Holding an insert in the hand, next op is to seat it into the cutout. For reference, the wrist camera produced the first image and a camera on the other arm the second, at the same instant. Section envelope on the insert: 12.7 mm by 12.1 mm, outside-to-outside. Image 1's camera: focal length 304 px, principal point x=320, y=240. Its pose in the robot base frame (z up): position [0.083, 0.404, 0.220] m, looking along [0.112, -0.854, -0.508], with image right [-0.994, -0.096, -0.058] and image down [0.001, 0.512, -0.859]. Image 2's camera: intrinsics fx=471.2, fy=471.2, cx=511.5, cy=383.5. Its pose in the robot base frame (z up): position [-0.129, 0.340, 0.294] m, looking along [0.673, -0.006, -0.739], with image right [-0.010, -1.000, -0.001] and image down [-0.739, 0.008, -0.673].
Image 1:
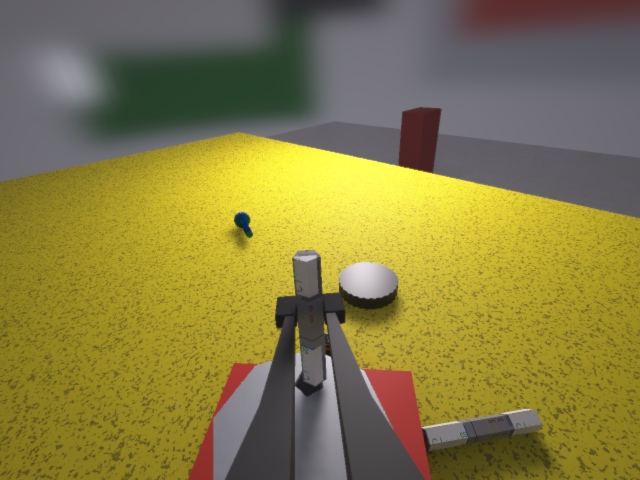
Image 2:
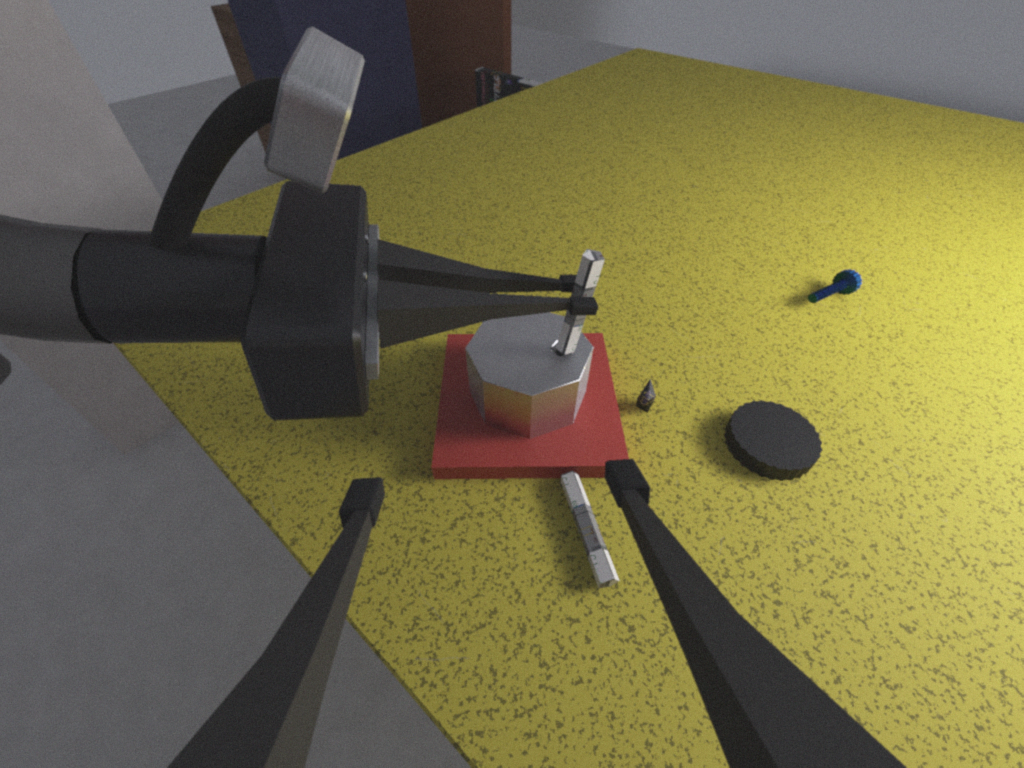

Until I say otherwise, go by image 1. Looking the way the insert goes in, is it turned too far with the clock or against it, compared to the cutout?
Against it
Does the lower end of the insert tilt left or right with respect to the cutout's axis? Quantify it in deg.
Left, 2°
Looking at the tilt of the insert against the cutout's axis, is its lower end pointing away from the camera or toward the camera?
Toward
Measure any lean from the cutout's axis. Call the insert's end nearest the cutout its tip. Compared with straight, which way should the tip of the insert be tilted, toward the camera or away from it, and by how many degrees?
Away from the camera, 8°
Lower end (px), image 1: x=314, y=376
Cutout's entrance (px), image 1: x=309, y=382
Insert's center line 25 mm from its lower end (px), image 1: x=312, y=340
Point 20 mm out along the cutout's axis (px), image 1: x=306, y=357
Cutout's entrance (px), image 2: x=562, y=348
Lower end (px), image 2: x=564, y=348
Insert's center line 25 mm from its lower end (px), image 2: x=573, y=320
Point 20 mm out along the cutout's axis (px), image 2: x=564, y=325
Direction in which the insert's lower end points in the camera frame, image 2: [-0.14, 0.67, 0.73]
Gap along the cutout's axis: 2.4 mm
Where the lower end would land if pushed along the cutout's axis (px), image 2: x=564, y=351
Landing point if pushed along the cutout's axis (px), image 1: x=315, y=379
